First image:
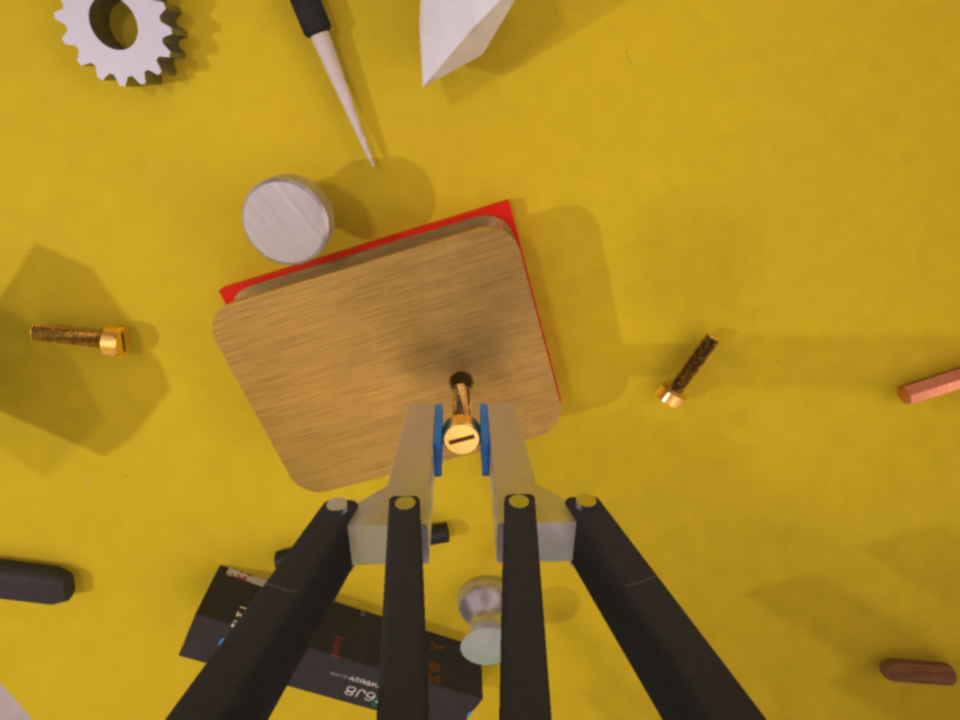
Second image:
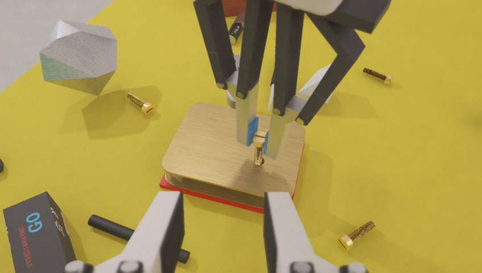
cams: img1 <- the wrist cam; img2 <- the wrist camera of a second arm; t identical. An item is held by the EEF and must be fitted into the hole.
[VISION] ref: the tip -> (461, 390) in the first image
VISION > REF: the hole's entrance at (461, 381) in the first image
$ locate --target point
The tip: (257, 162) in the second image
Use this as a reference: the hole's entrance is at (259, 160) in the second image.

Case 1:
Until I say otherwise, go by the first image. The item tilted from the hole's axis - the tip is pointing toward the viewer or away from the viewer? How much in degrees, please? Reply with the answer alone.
0°
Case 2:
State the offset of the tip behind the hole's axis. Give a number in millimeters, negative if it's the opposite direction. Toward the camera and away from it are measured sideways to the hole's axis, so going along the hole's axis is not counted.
2.7
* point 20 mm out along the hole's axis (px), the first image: (461, 411)
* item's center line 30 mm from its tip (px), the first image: (461, 439)
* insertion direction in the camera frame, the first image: [-0.03, -0.44, 0.90]
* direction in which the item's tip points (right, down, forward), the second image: [-0.02, 0.64, 0.77]
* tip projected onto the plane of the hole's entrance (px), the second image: (257, 162)
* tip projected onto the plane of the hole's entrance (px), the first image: (461, 388)
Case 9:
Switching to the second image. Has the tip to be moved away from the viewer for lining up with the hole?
yes
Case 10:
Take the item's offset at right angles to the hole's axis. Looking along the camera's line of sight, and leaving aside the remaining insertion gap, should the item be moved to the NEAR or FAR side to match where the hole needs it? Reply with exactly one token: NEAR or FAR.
FAR
